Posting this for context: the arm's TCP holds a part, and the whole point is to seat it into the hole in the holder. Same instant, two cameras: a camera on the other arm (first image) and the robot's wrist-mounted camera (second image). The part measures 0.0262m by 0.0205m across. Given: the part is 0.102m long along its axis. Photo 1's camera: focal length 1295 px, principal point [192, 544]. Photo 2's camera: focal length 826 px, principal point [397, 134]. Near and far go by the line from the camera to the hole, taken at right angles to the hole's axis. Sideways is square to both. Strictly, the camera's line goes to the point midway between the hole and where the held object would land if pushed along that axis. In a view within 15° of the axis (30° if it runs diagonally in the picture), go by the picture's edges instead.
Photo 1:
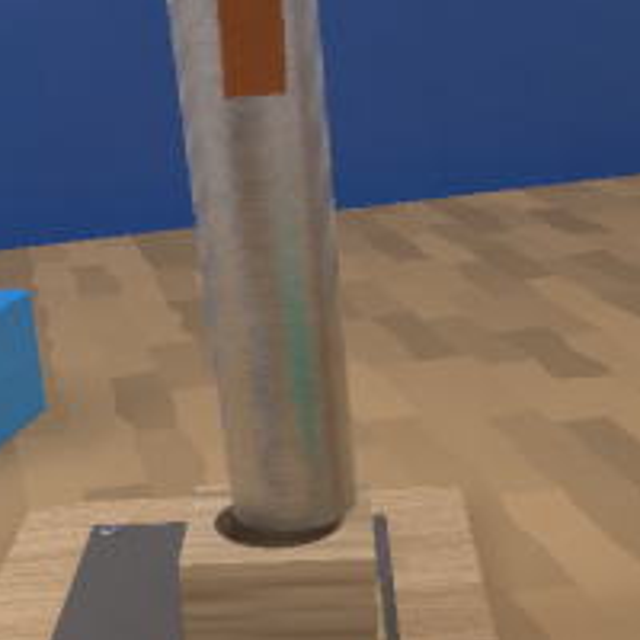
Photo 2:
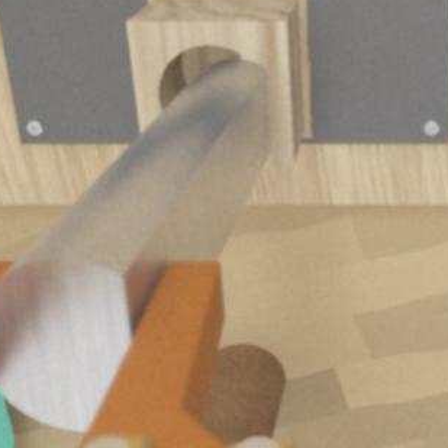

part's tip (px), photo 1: [294, 502]
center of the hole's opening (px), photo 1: [278, 519]
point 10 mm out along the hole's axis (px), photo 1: [276, 474]
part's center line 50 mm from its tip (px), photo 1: [270, 268]
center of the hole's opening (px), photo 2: [213, 97]
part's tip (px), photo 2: [239, 110]
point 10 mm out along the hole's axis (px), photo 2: [204, 111]
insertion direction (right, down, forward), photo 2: [0.00, -0.37, 0.93]
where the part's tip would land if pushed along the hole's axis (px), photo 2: [239, 109]
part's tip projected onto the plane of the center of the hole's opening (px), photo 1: [294, 506]
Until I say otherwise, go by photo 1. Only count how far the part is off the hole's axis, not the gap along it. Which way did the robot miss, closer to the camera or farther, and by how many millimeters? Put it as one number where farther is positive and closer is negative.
+6.1 mm
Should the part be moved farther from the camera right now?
No
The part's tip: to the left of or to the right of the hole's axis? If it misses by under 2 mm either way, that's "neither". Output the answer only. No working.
right
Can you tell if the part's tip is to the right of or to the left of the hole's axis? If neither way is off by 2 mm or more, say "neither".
right
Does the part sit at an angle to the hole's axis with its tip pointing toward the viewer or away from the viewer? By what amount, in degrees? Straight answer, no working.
away, 1.6 degrees
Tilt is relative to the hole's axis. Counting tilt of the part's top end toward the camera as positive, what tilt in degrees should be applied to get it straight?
-1.6°
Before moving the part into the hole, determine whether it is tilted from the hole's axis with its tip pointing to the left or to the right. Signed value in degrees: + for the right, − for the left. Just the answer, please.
2.7
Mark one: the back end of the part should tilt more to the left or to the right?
right
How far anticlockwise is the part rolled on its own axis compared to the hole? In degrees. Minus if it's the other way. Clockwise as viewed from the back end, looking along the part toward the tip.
0.0
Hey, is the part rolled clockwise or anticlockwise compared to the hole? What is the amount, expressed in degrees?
0.0 degrees
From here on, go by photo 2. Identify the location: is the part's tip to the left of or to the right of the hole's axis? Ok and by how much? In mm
right, 7.0 mm
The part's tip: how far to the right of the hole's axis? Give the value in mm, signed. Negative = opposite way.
7.0
